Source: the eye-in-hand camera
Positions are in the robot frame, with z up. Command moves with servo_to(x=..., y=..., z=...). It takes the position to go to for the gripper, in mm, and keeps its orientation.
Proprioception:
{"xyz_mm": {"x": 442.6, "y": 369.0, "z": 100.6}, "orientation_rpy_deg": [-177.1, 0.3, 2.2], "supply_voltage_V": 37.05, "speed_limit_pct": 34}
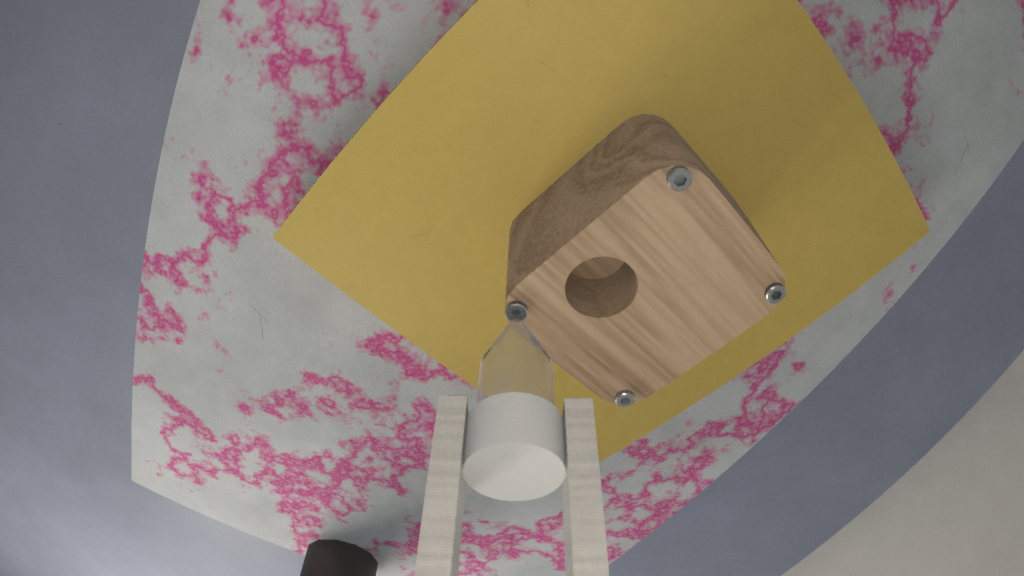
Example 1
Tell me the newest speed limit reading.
34%

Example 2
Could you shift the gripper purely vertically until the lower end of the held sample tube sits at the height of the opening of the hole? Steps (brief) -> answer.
Now at {"x": 442.6, "y": 369.0, "z": 100.6}
Move by {"x": 0.0, "y": 0.0, "z": -14.0}
x: 442.6 + 0.0 = 442.6
y: 369.0 + 0.0 = 369.0
z: 100.6 - 14.0 = 86.6
So: servo_to(x=442.6, y=369.0, z=86.6)

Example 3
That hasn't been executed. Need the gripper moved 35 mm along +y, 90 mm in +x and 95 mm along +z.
servo_to(x=532.6, y=404.0, z=195.6)
